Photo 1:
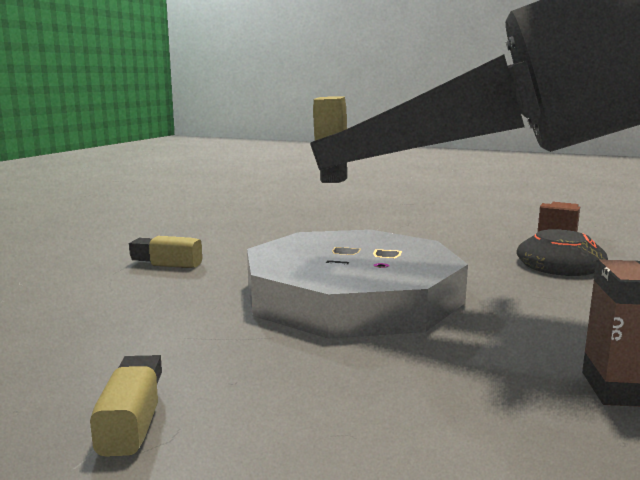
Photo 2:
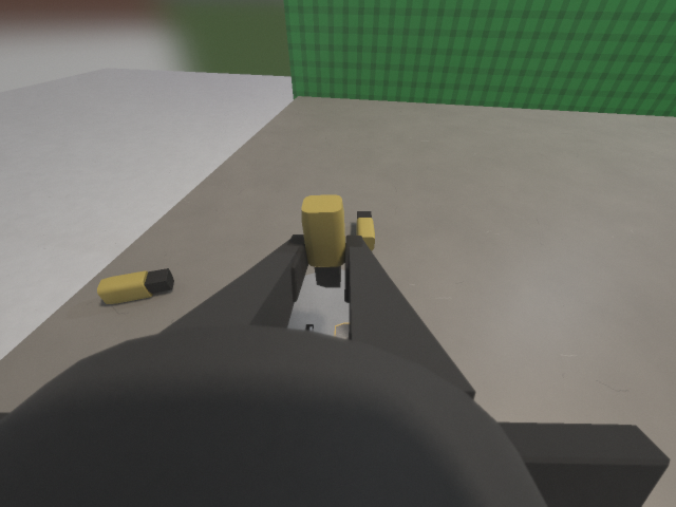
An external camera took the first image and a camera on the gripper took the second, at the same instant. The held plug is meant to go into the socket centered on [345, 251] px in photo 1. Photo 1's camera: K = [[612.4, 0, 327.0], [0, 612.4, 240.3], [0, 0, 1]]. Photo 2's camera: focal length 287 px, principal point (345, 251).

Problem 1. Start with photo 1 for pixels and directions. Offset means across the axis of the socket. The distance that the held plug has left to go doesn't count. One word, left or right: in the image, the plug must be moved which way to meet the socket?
right

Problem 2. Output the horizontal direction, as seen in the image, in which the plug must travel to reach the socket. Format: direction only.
right

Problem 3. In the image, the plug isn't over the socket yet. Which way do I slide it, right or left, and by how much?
Right, 7 mm

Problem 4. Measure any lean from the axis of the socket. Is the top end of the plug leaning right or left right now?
Left

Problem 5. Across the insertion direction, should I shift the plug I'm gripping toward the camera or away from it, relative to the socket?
I should shift it away from the camera.

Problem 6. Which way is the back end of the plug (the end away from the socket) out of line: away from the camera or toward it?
Toward it

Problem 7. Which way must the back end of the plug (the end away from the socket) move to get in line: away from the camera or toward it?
Away from the camera

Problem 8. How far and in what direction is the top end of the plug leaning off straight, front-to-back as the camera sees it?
2° toward the camera
